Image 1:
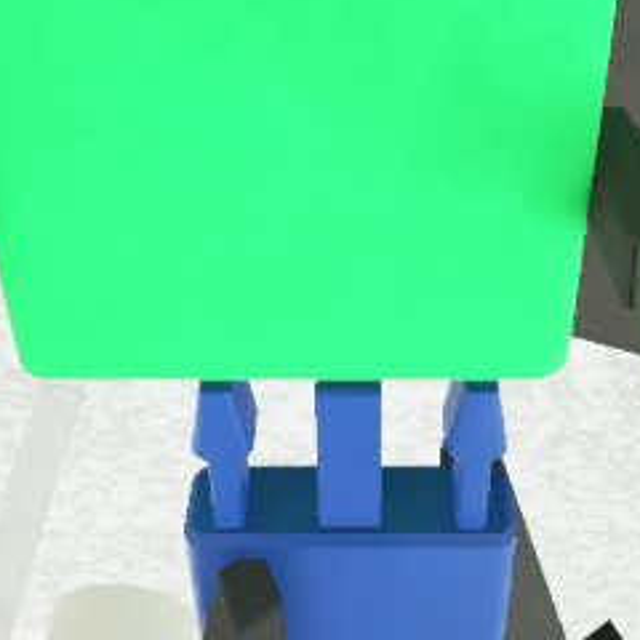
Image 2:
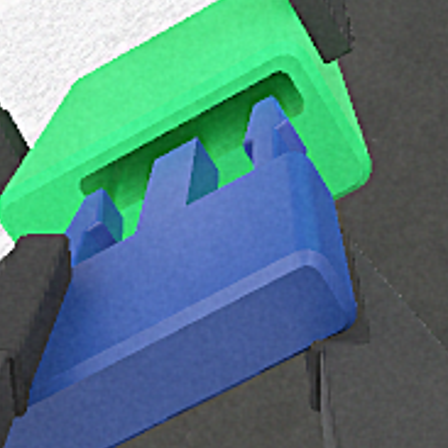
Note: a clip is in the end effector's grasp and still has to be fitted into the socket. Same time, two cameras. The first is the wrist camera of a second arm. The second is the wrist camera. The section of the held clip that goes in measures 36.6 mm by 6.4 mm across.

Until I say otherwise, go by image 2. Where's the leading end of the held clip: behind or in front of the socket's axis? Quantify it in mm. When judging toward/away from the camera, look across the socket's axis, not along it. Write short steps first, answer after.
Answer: Image 2: leading end at [187, 164], socket at [190, 145]
Image 1: leading end at [348, 365], socket at [347, 321]
Let g be the gap along the axis, d the offset away from image 2's camera, and s the offset to the right in image 2
s ≈ 0.0 mm
In image 2 it looks 2.8 mm out along the axis: 0.4 g + 0.92 d = 2.8
In image 1 it looks 4.4 mm out along the axis: 0.6 g - 0.63 d - 0.49 s = 4.4
Solving: g = 7.2 mm, d = -0.1 mm
So: 0.1 mm in front

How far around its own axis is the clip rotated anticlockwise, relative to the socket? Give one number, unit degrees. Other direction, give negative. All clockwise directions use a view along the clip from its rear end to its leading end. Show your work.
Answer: Across its leading end, its midline runs from [93, 215] to [283, 112]
Matched to the socket, that would run from [93, 215] to [283, 112]
So it's rolled about 0°
So: 0

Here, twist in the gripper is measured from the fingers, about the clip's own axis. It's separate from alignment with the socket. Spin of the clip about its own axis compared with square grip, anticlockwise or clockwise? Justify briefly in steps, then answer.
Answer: Across its leading end, its midline runs from [93, 215] to [283, 112]
Square in the fingers, that would run from [76, 166] to [298, 162]
So it's rolled about 29° anticlockwise
So: Anticlockwise

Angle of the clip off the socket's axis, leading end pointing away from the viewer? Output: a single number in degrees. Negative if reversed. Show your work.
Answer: Leading end at [187, 164]
30 mm back along its center line: [167, 274]
If it were straight, that would be at [168, 274]
The difference has a component of 0.1 px away from the viewer
At about 7.81 px/mm, that's 0.1 / 7.81 = 0.0 mm
Its rear end leans asin(0.0 / 30) = 0° that way
So: 0

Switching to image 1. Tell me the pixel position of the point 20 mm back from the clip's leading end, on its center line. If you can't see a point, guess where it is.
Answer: [350, 474]

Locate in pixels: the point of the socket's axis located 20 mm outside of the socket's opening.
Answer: [349, 436]

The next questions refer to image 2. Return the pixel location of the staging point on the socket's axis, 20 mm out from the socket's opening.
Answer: [180, 204]

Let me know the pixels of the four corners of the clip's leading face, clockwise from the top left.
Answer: [82, 198], [272, 94], [294, 130], [105, 231]

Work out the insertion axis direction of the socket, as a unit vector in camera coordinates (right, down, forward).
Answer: [-0.01, -0.24, 0.97]

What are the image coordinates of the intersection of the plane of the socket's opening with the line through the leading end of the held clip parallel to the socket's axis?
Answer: [190, 145]

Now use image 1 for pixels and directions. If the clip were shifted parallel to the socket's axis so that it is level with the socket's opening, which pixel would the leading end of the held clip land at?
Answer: [347, 321]
